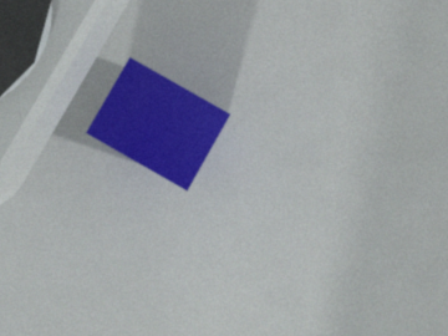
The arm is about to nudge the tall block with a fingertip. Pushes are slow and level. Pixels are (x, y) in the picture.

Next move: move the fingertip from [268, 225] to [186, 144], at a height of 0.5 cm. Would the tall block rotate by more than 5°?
No.
